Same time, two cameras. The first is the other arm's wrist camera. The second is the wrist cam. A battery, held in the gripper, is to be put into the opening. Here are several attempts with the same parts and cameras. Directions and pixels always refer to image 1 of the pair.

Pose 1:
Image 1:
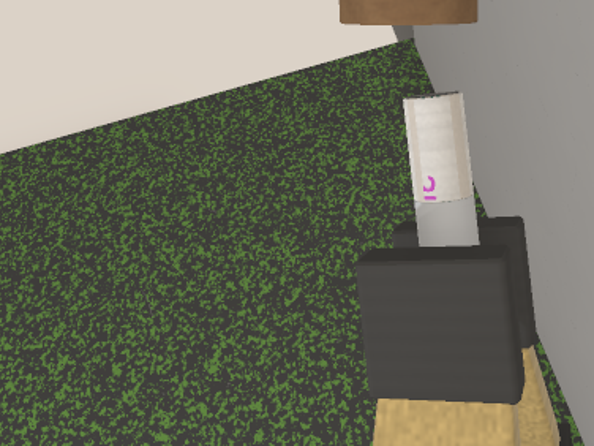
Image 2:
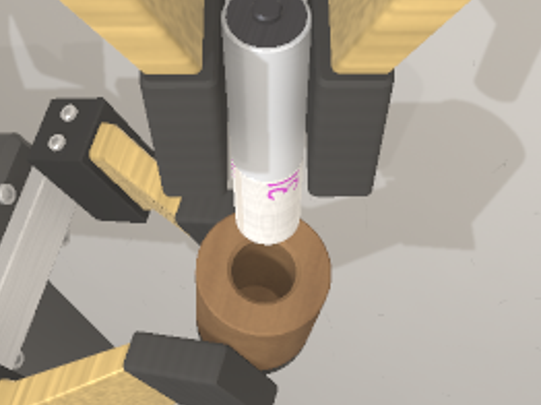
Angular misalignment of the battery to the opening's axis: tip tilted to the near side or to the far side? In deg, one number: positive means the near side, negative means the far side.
-7

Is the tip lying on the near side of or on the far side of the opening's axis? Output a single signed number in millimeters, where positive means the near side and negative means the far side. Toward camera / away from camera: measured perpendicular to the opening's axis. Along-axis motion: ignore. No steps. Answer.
1.5

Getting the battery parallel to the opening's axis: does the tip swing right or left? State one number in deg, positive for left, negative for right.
-6

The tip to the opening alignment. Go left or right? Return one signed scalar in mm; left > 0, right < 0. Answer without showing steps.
4.1

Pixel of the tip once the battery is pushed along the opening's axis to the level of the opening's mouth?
[432, 22]

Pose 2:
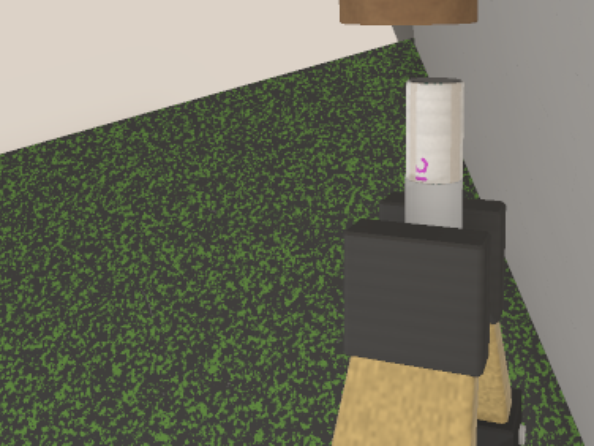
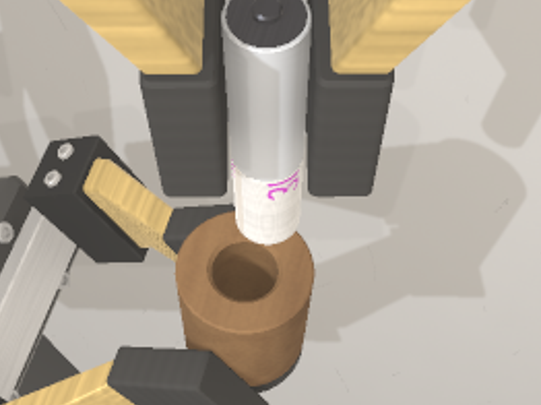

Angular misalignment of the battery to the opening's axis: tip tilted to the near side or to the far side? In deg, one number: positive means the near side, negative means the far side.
-2

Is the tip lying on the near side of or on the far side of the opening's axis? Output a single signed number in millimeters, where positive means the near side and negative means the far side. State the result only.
-2.6

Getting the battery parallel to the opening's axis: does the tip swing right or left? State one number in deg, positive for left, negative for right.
1

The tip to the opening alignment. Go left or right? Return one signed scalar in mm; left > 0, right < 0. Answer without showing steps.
4.7

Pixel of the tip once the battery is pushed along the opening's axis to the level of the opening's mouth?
[435, 22]
